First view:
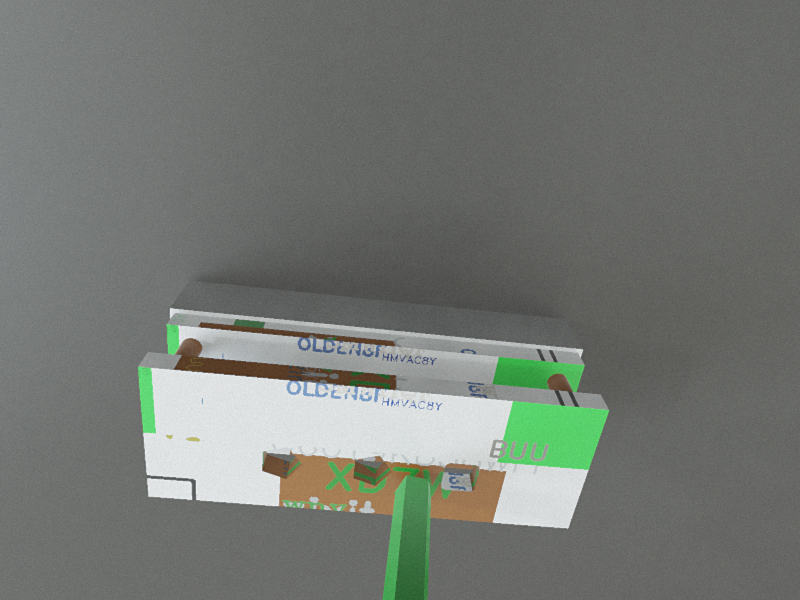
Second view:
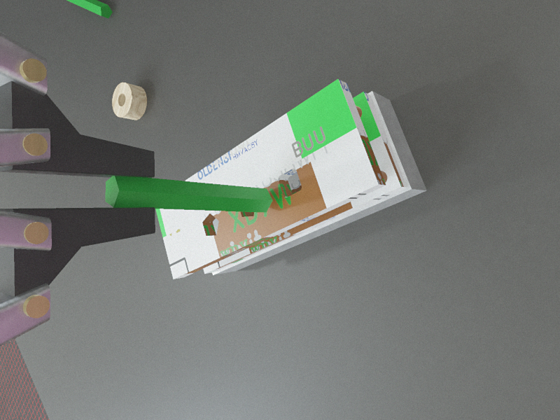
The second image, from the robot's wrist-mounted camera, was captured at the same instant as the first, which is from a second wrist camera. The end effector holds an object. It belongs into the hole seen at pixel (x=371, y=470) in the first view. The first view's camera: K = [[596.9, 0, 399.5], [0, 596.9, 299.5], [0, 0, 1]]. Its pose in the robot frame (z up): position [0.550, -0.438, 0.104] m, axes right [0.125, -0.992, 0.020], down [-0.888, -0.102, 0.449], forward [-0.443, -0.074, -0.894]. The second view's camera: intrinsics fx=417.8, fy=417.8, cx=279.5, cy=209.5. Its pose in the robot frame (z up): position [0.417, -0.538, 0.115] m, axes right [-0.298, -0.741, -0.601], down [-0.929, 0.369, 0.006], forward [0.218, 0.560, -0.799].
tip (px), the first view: (414, 489)
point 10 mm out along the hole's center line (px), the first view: (370, 503)
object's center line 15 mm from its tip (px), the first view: (410, 538)
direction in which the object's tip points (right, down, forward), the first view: [0.07, -0.36, 0.93]
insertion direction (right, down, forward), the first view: [-0.02, -0.45, 0.89]
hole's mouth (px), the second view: (247, 205)
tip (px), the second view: (263, 200)
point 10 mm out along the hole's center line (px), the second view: (227, 205)
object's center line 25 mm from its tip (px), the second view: (203, 196)
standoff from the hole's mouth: 3 mm
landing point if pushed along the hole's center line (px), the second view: (268, 200)
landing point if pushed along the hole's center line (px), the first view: (414, 480)
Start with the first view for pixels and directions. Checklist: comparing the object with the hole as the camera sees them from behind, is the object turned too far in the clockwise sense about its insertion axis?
Yes
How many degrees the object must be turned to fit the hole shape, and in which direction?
22° counterclockwise
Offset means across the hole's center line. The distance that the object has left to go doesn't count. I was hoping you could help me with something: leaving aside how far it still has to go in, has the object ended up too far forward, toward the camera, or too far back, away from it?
back
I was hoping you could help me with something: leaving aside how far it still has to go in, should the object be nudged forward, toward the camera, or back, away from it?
forward
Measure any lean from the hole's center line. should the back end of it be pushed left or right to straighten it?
right
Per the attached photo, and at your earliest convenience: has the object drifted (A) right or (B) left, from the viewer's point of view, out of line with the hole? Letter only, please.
A
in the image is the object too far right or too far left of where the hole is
too far right
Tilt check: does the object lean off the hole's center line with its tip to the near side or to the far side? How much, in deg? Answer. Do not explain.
5 degrees to the far side
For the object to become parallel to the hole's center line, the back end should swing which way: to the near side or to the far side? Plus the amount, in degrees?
5 degrees to the far side
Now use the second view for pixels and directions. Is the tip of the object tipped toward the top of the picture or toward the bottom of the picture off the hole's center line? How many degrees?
2 degrees down
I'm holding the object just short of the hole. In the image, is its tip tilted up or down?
Down
